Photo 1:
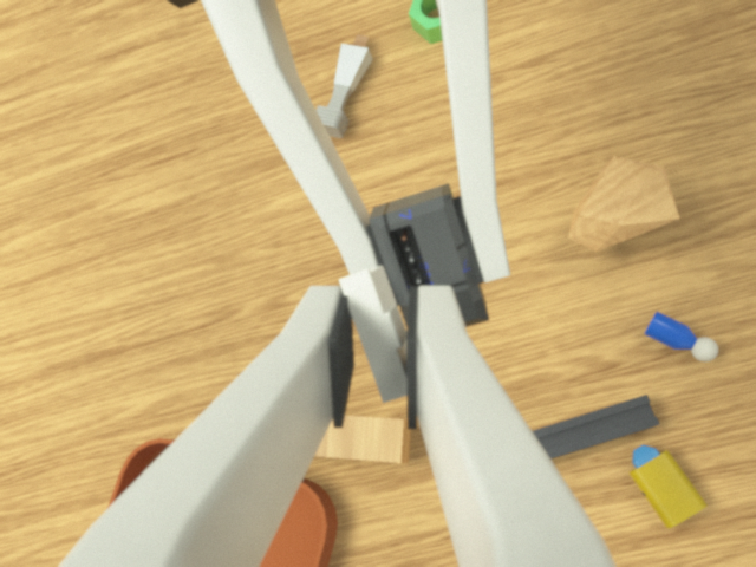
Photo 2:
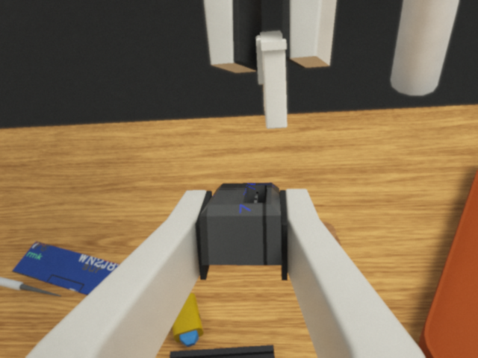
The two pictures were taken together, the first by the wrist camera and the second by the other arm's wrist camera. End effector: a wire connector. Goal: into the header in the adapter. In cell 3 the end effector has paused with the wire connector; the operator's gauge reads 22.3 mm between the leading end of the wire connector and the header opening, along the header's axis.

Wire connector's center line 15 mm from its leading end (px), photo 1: (380, 330)
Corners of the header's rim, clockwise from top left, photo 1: (387, 231), (411, 224), (441, 312), (418, 319)
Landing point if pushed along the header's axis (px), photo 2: (275, 191)
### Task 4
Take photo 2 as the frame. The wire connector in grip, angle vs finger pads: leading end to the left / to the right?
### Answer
Left
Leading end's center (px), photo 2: (274, 116)
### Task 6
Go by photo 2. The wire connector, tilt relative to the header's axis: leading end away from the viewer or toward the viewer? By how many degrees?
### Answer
14 deg away
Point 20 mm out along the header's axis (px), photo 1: (412, 301)
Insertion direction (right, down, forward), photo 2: [0.03, 0.98, 0.18]
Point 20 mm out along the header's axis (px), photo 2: (254, 125)
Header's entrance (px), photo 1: (414, 272)
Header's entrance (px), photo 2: (255, 193)
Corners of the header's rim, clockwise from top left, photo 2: (247, 185), (266, 185), (265, 202), (242, 203)
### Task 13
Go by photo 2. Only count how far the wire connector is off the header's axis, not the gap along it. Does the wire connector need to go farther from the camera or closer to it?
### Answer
Closer to the camera, by 1.7 mm.
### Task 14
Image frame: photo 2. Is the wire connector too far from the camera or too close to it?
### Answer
Too far from the camera, by 1.7 mm.
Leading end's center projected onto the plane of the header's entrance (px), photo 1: (395, 285)
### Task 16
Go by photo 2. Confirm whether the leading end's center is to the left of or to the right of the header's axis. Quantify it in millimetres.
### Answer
5.9 mm right
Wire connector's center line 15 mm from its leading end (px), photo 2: (272, 63)
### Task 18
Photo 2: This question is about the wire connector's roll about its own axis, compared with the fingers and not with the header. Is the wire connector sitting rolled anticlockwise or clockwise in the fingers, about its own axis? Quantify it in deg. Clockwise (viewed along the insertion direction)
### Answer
19 deg anticlockwise
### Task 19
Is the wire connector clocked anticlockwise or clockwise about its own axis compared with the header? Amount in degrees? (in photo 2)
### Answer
2 deg anticlockwise
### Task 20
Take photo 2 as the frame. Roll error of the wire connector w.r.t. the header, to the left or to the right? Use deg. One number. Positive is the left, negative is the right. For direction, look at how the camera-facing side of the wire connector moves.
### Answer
-2
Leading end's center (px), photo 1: (389, 319)
